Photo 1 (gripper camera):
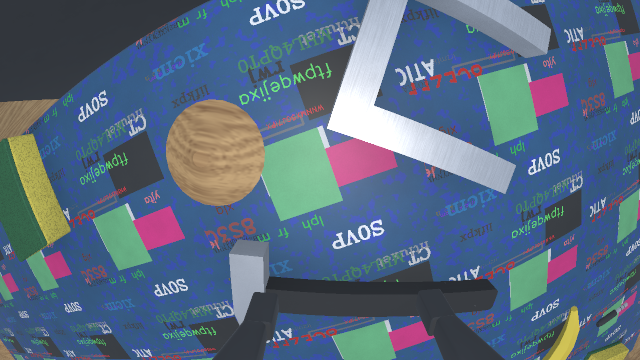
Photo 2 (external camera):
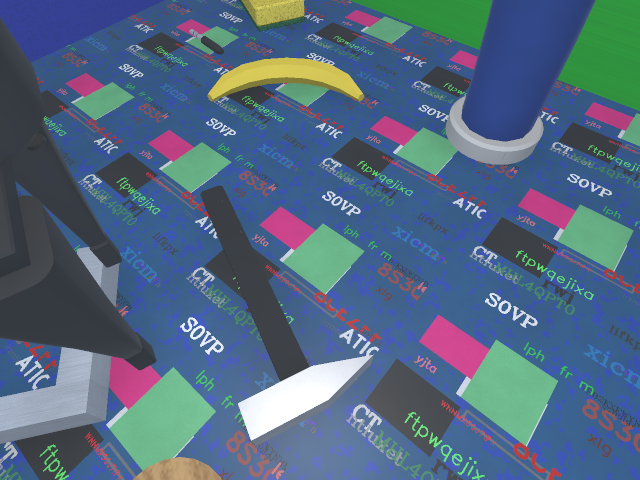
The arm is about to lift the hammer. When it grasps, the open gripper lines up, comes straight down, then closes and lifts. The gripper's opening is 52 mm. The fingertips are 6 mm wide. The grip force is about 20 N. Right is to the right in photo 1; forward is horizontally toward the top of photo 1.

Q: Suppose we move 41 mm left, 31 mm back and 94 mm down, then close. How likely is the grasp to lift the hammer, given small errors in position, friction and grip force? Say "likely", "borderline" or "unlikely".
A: unlikely

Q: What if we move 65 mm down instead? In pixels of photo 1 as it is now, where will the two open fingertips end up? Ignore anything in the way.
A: [293, 233] and [384, 232]

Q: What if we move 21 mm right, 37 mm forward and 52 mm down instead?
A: [332, 173] and [433, 174]

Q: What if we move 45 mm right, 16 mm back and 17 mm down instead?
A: [386, 305] and [486, 294]

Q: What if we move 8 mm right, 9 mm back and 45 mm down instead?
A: [306, 264] and [404, 262]

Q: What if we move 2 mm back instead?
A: [278, 306] and [415, 303]

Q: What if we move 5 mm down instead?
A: [280, 293] and [412, 291]

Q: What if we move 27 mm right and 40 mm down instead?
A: [344, 253] and [443, 250]

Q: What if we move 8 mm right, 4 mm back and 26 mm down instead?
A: [304, 274] and [416, 272]
